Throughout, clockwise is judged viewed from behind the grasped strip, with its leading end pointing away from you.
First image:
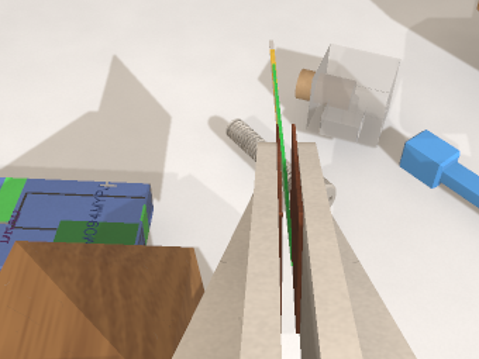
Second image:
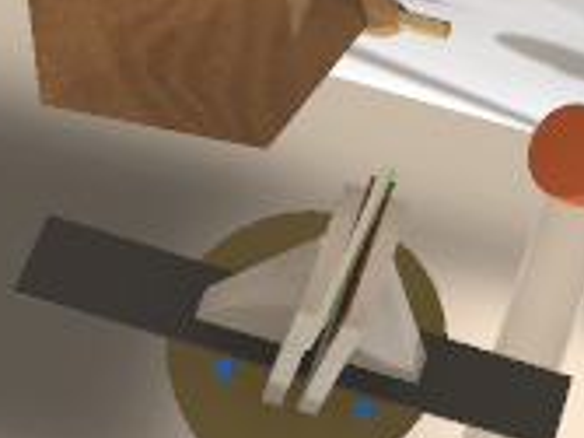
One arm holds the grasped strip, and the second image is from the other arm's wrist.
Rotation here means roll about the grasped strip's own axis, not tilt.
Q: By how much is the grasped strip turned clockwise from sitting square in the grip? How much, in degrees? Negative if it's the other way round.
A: -4

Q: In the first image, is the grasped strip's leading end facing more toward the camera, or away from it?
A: Away
